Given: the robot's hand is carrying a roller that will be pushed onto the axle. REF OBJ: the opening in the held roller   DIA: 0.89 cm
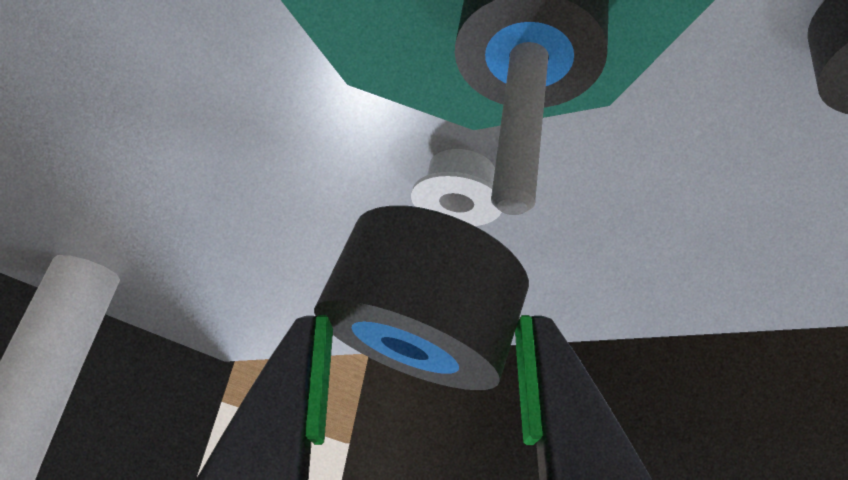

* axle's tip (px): (512,207)
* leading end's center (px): (441,256)
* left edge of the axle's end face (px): (497,205)
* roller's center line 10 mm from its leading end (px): (422,303)
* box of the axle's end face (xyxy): [497, 199, 527, 215]
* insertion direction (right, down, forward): [0.17, -0.87, 0.46]
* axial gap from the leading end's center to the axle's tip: 13 mm
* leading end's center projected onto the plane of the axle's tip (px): (450,200)
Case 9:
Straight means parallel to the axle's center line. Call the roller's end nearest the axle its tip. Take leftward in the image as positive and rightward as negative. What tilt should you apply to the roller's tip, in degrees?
11°
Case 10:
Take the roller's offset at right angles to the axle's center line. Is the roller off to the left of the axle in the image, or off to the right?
It's off to the left.
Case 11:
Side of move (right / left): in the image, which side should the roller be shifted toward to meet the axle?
Right
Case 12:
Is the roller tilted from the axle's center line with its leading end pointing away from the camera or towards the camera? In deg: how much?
0 degrees
